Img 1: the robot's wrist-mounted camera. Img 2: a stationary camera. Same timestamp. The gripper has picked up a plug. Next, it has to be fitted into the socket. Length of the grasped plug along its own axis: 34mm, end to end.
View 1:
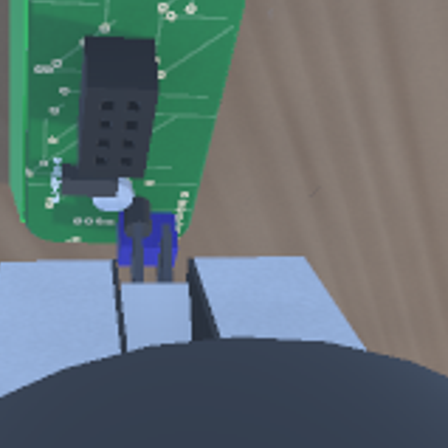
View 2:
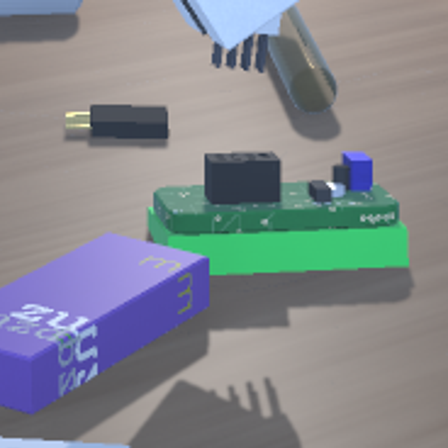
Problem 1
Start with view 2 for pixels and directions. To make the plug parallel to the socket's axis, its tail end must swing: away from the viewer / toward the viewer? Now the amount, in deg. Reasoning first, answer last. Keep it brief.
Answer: If it were straight, the plug would be seen about 80° from end-on
It's seen about 81° from end-on
Its tail end leans 81 - 80 = 1° away from the viewer, so its tip points toward the viewer
So: 1° toward
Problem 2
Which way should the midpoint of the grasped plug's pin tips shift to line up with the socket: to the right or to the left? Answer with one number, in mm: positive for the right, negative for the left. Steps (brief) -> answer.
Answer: Tip at (237,68), socket at (242,156)
Gap along the axis ≈ 20.0 mm
Pushed straight in, it lands at (238,153)
Its miss has a component of 4.4 px to the left
Scale that way ≈ 4.24 px/mm
Offset = 4.4 / 4.24 = 1.0 mm
So: 1.0
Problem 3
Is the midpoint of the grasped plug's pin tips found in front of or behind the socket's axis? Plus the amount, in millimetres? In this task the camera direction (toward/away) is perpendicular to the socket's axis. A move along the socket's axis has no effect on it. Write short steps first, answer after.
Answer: View 2: tip at (237,68), socket at (242,156)
View 1: tip at (149,247), socket at (116,135)
Let g be the gap along the axis, d the offset away from view 2's camera, and s the offset to the right in view 2
s ≈ -1.0 mm
In view 2 it looks 20.3 mm out along the axis: 0.98 g + 0.21 d = 20.3
In view 1 it looks 3.5 mm across the axis (right is positive): 0.95 d - 0.32 s = 3.5
Solving: g = 20.0 mm, d = 3.3 mm
So: 3.3 mm behind
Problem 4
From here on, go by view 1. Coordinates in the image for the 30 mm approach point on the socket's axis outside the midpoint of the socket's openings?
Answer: (125,312)
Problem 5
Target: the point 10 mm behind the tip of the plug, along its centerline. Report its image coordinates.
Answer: (151,317)
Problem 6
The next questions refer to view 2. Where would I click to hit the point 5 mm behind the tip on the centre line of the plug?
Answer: (240,46)
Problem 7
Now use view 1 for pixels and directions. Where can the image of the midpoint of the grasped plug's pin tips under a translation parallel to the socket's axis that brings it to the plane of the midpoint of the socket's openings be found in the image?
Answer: (141,134)
